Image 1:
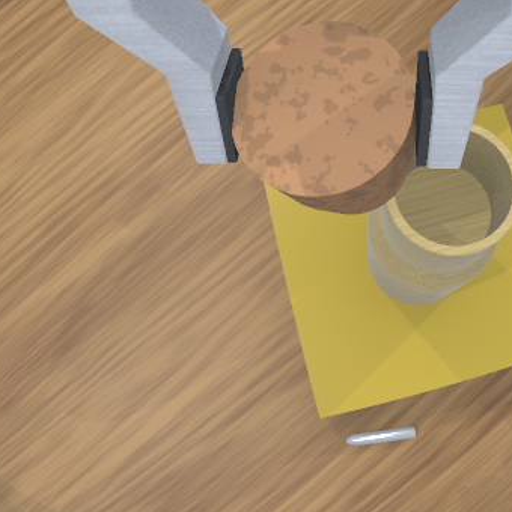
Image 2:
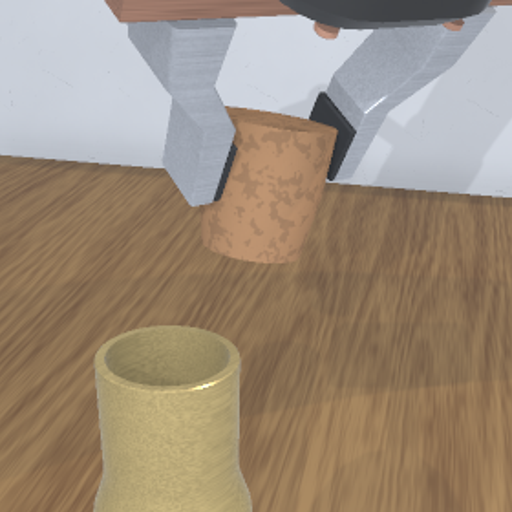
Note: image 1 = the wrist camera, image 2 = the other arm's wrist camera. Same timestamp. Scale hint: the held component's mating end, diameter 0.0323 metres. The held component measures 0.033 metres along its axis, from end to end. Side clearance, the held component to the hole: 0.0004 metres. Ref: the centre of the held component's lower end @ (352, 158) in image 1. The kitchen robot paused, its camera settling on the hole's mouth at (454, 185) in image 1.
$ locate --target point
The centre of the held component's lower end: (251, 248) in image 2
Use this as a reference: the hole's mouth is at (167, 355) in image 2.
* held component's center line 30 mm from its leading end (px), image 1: (322, 110)
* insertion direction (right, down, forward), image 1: [0.01, 0.33, 0.94]
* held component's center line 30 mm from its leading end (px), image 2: (268, 131)
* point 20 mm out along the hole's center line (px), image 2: (165, 285)
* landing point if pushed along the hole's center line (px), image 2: (249, 331)
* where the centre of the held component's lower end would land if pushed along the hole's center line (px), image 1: (355, 185)

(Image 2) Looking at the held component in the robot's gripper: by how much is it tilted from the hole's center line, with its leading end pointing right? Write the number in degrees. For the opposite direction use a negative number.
-8

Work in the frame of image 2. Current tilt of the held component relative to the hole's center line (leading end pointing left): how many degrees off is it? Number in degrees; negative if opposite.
+8

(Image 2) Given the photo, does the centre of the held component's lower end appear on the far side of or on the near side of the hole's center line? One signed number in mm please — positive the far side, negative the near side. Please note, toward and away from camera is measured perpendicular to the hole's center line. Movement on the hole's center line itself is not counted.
+14.8

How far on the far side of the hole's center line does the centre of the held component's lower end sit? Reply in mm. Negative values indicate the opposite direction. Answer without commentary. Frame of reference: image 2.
+14.8

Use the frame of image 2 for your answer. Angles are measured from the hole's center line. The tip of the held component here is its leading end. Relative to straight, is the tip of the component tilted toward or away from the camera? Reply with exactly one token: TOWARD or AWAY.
TOWARD

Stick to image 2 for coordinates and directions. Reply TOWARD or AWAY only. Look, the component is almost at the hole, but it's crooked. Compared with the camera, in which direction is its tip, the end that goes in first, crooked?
TOWARD
